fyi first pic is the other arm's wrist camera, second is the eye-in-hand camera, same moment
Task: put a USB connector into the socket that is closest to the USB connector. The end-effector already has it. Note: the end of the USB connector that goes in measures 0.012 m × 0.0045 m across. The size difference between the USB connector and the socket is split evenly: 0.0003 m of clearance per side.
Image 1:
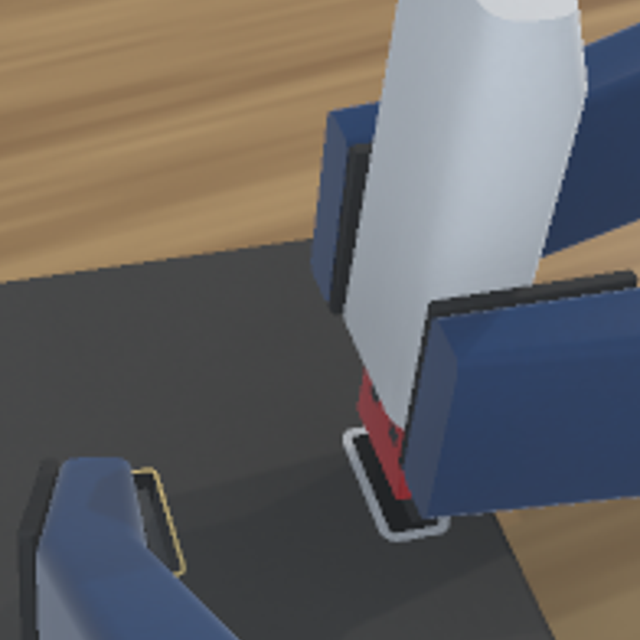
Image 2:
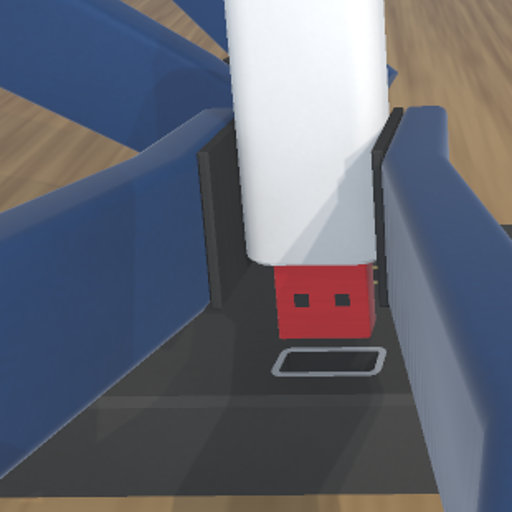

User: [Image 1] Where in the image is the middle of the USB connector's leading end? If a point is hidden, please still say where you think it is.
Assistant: (397, 450)

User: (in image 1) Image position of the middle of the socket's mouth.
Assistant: (394, 479)

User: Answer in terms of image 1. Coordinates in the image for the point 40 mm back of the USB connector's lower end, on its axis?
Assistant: (473, 113)

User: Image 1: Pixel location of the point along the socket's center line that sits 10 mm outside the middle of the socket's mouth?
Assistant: (407, 411)

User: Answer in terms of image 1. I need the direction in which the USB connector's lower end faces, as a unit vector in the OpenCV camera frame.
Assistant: [-0.07, 0.71, 0.70]

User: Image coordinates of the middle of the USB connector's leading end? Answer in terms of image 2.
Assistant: (328, 330)

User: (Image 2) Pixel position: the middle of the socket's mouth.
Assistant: (329, 361)

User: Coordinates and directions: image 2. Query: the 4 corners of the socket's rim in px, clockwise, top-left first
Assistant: (288, 351), (380, 350), (373, 371), (277, 372)

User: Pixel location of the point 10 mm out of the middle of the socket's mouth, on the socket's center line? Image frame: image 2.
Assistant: (325, 293)

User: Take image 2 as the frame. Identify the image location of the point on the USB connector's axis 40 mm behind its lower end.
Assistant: (308, 40)

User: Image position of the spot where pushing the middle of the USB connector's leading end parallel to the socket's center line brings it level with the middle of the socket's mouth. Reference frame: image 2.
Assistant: (330, 360)

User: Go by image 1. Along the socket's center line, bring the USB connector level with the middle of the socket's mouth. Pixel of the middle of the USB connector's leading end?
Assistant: (392, 480)

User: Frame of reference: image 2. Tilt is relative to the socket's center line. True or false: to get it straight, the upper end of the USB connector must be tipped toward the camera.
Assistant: False

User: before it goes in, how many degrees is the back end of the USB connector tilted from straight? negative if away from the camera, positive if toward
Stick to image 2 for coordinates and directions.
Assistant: +2°

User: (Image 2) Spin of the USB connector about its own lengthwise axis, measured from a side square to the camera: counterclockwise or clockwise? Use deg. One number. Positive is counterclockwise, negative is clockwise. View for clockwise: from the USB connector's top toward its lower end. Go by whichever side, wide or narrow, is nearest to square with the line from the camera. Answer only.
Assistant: -14

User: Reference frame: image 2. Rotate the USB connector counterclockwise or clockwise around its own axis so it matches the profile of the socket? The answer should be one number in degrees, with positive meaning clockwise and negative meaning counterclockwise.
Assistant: 0

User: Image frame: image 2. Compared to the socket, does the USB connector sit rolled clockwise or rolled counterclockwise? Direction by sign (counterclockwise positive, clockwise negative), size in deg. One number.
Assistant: 0

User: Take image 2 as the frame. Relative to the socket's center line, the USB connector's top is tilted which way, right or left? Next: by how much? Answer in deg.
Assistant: 0 degrees

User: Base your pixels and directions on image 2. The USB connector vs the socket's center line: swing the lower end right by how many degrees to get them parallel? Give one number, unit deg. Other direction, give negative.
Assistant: 0
